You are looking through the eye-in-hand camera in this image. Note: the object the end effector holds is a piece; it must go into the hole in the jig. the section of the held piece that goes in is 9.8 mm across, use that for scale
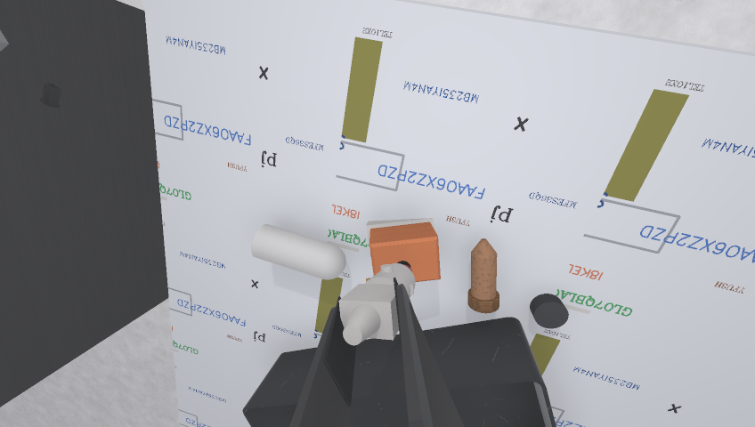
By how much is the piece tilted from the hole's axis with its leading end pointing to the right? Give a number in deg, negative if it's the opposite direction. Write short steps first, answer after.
Leading end at (404, 272)
50 mm back along its center line: (380, 302)
If it were straight, that would be at (414, 323)
The difference has a component of 30.3 px to the left
At about 2.13 px/mm, that's 30.3 / 2.13 = 14.2 mm
Its rear end leans asin(14.2 / 50) = 16° that way, so its leading end points to the right
Answer: +16
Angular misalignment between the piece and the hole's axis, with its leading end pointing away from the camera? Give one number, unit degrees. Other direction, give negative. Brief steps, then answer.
Leading end at (404, 272)
50 mm back along its center line: (380, 302)
If it were straight, that would be at (414, 323)
The difference has a component of 22.0 px nearer to the camera
At about 1.83 px/mm, that's 22.0 / 1.83 = 12.0 mm
Its rear end leans asin(12.0 / 50) = 14° that way, so its leading end points further from the camera
Answer: +14
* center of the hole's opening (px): (402, 268)
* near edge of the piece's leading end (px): (404, 264)
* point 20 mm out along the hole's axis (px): (405, 283)
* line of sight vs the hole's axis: 28°
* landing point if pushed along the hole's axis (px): (403, 265)
